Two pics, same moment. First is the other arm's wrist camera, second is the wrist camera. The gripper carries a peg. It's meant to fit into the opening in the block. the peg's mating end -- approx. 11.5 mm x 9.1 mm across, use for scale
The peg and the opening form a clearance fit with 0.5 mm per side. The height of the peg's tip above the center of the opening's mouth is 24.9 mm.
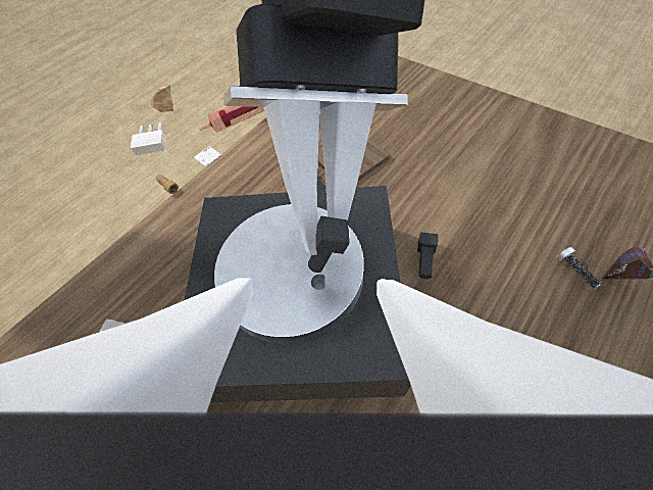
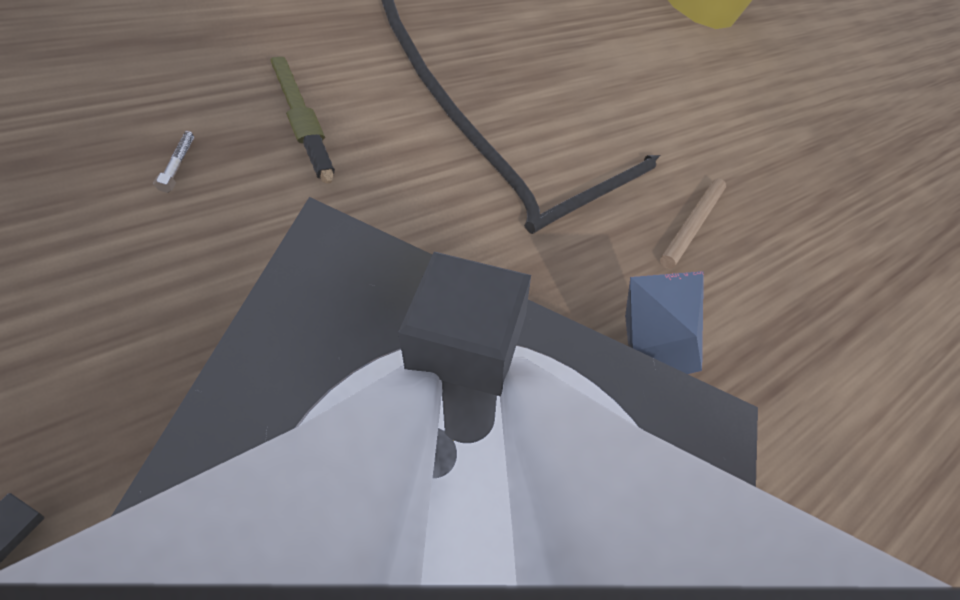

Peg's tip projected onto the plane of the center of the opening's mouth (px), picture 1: [319, 282]
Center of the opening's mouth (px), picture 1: [319, 281]
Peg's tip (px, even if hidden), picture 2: [467, 417]
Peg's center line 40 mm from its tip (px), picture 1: [334, 230]
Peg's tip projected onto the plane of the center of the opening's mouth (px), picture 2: [432, 450]
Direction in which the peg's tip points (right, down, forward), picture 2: [-0.02, 0.58, 0.82]
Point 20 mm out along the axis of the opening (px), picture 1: [317, 268]
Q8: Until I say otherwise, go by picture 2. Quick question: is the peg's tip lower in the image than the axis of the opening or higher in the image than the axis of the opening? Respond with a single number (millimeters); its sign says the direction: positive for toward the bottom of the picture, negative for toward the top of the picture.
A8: -0.3
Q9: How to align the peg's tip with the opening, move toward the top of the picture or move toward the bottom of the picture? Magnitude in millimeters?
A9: Down, 0.3 mm
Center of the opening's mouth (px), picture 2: [432, 452]
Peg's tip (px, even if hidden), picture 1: [316, 265]
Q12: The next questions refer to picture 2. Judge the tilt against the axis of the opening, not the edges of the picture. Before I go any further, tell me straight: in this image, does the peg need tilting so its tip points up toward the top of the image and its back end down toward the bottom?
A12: Yes
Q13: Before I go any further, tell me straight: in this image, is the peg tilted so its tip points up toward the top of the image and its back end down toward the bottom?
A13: No
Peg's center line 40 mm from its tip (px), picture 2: [467, 307]
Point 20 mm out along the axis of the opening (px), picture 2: [459, 426]
